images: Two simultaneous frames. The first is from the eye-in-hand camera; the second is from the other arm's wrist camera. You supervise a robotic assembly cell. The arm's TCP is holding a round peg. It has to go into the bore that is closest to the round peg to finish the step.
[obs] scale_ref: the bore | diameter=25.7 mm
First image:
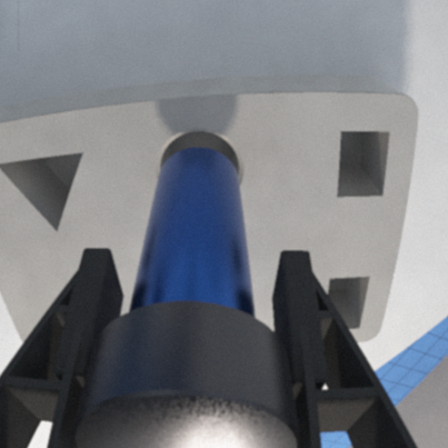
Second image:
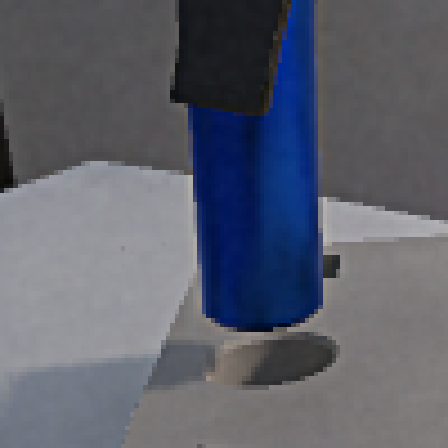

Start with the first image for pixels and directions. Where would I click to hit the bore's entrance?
(199,170)
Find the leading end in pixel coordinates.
(198,181)
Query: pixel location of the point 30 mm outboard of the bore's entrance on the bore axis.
(194,213)
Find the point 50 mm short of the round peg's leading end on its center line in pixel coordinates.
(193,294)
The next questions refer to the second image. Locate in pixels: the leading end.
(263,313)
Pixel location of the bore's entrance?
(269,357)
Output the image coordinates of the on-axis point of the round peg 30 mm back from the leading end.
(255,167)
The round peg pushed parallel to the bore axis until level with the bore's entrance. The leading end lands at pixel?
(268,357)
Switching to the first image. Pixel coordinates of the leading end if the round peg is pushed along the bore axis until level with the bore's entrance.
(199,169)
